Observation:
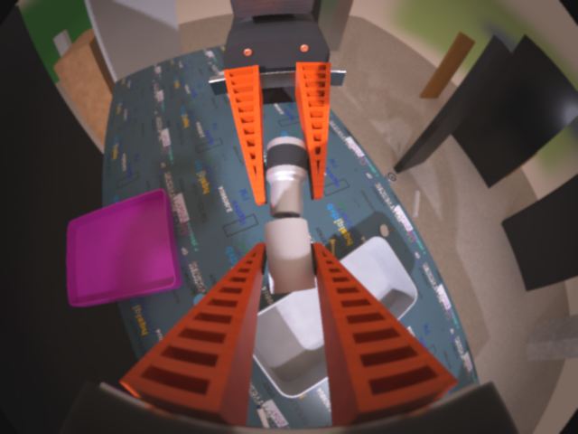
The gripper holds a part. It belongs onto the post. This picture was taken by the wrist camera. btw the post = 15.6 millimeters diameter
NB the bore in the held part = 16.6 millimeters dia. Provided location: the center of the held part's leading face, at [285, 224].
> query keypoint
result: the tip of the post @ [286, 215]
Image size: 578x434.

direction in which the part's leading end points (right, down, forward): [-0.12, -0.95, 0.29]
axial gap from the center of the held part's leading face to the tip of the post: 3.2 mm
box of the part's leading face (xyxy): [263, 217, 306, 229]
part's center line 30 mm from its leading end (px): [293, 286]
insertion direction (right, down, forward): [0.00, -0.97, 0.23]

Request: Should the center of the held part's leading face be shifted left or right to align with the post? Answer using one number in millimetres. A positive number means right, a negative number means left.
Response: +0.5
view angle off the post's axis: 76 deg

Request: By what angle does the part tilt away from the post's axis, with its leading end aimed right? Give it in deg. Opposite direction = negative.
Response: -7

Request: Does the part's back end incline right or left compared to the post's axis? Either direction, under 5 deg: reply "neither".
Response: right
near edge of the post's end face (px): [286, 211]
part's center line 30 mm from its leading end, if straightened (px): [285, 286]

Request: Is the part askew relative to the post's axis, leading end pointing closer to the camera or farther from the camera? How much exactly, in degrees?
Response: farther, 3 deg
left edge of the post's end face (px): [269, 215]
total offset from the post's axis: 3.9 mm
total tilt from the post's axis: 8 deg
